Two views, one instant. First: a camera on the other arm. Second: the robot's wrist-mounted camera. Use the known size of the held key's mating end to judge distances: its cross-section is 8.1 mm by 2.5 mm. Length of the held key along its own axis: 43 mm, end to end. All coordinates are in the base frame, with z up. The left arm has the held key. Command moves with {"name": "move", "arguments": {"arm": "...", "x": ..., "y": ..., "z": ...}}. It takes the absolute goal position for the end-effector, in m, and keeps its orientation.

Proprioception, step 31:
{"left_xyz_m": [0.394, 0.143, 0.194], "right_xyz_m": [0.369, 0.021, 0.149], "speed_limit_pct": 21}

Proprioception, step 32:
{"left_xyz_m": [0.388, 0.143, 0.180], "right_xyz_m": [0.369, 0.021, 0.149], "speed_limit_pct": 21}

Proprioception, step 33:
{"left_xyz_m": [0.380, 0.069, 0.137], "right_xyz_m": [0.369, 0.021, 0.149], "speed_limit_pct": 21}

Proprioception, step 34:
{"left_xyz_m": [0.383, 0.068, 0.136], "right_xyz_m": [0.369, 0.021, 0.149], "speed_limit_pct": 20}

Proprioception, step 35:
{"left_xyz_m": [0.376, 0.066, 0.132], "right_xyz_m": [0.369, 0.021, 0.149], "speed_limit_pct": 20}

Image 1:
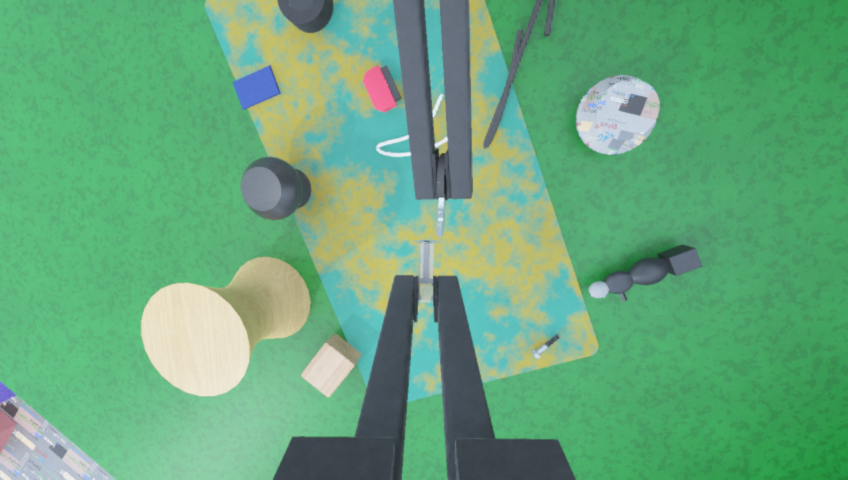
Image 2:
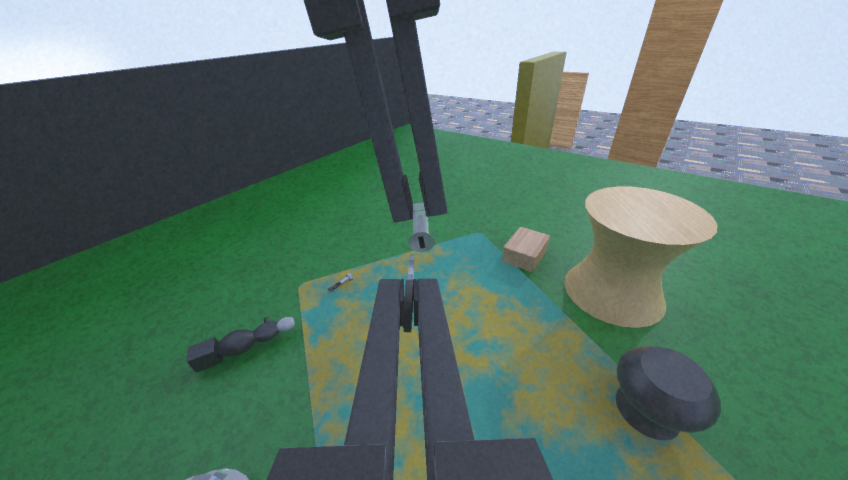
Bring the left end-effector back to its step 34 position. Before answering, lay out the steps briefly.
Now at [0.376, 0.066, 0.132]
Move by [0.007, 0.002, 0.004]
x: 0.376 + 0.007 = 0.383
y: 0.066 + 0.002 = 0.068
z: 0.132 + 0.004 = 0.136
Answer: {"name": "move", "arguments": {"arm": "left", "x": 0.383, "y": 0.068, "z": 0.136}}
